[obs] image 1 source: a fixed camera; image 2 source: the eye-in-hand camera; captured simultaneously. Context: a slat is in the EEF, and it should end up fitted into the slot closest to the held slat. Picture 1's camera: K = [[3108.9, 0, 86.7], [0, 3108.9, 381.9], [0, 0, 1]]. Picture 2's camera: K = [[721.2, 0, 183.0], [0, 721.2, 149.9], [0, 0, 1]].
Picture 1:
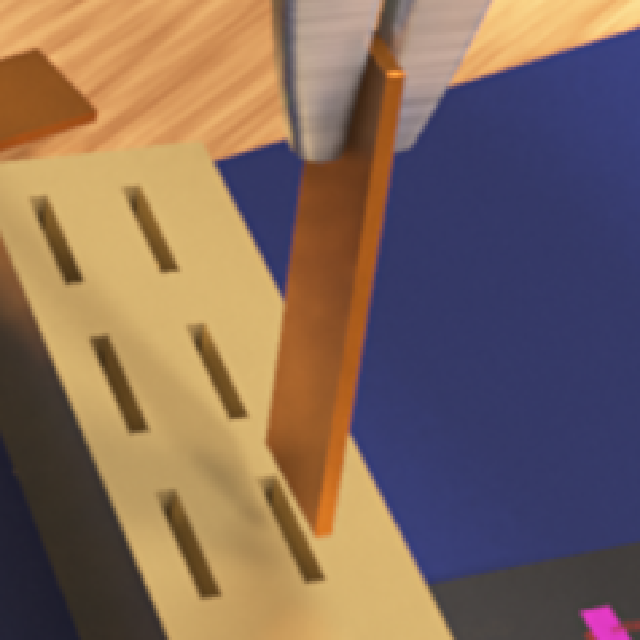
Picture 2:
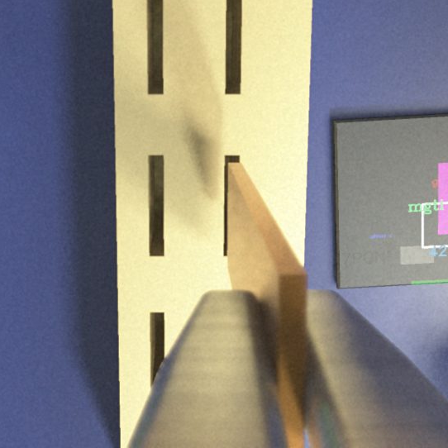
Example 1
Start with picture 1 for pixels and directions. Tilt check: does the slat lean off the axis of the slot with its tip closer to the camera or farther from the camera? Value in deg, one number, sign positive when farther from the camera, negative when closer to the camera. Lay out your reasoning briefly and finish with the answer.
Tip at (297, 489)
50 mm back along its center line: (339, 210)
If it were straight, that would be at (349, 225)
The difference has a component of 14.5 px farther from the camera
At about 4.6 px/mm, that's 14.5 / 4.6 = 3.2 mm
Its rear end leans asin(3.2 / 50) = 4° that way, so its tip points closer to the camera
=> -4
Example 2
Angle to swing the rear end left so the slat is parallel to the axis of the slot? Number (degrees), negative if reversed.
-2
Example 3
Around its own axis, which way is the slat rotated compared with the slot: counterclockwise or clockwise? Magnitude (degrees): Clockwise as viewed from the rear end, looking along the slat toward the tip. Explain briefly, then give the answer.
Across its tip, its midline runs from (289, 490) to (306, 488)
Matched to the slot, that would run from (289, 490) to (306, 488)
So it's rolled about 0°
=> 0°
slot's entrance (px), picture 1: (290, 528)
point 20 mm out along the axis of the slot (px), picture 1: (309, 429)
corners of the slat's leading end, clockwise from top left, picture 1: (264, 444), (281, 441), (332, 536), (314, 539)
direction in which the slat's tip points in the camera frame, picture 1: [-0.07, 0.78, 0.62]
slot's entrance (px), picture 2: (231, 206)
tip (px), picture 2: (234, 215)
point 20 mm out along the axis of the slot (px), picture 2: (238, 234)
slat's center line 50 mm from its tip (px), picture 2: (259, 292)
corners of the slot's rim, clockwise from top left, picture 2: (224, 155), (240, 155), (238, 256), (223, 256)
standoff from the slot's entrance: 7.8 mm
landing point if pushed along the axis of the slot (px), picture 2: (231, 205)
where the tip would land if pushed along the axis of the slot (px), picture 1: (290, 527)
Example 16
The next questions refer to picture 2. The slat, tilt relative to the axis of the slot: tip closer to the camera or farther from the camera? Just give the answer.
farther
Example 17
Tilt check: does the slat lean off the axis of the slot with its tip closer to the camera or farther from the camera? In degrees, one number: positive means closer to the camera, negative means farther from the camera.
-4
